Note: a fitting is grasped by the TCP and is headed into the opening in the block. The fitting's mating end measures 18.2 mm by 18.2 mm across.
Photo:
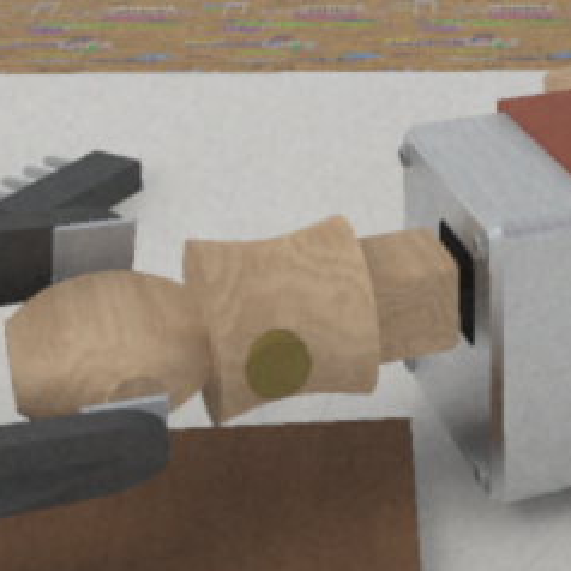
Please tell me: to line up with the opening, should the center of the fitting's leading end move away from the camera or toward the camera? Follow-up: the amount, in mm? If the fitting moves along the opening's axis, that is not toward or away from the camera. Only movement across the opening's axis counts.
toward, 0.2 mm

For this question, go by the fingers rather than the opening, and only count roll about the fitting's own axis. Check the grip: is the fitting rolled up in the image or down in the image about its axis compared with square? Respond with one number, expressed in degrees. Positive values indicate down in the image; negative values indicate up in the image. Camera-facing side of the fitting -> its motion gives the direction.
-30

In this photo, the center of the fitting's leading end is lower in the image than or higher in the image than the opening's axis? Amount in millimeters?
lower, 0.4 mm

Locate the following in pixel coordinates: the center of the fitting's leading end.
(442, 286)

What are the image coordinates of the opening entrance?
(456, 281)

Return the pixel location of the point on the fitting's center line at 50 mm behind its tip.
(175, 336)

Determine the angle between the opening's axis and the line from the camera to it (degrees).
73 degrees

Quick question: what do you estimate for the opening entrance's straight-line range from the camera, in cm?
30.0 cm

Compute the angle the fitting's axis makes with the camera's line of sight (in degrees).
73 degrees

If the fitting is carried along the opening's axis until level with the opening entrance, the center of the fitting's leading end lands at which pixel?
(456, 283)
